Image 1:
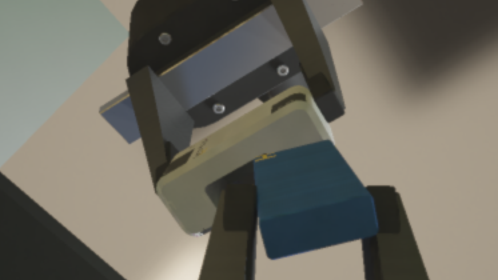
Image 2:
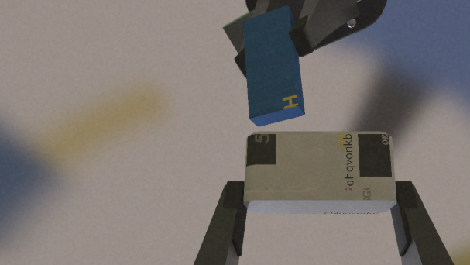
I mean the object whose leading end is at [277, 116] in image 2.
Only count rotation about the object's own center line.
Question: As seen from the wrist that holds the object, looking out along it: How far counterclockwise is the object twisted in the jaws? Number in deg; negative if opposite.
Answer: +14
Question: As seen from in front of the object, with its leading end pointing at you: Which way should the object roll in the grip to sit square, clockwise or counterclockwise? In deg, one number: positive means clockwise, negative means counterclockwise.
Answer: -14
